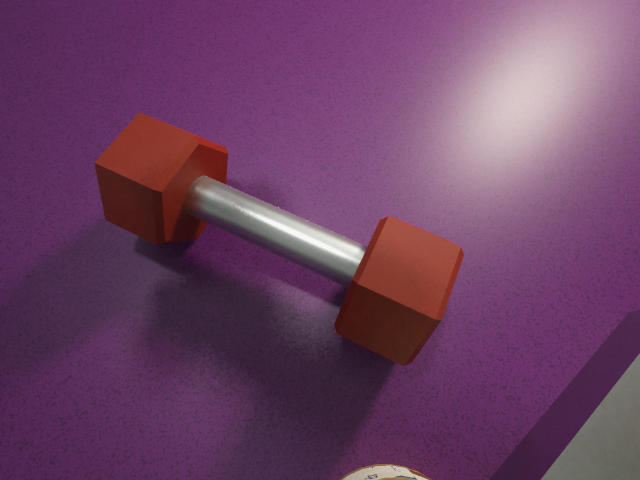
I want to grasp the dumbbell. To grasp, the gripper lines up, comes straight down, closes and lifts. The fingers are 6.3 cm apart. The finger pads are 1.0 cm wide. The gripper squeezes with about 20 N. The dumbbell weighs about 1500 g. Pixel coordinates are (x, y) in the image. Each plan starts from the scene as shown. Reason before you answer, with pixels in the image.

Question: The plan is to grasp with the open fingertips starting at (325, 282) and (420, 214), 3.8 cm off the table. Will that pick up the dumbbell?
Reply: Way in: clear.
The fingers overlap it by 2.3 cm from their tips.
They meet a corner or a slope.
That's too steep for friction to hold.
Answer: No.

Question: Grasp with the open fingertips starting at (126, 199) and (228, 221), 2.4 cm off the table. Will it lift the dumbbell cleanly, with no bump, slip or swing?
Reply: Way in: a finger hits the dumbbell at (97, 173).
Answer: No
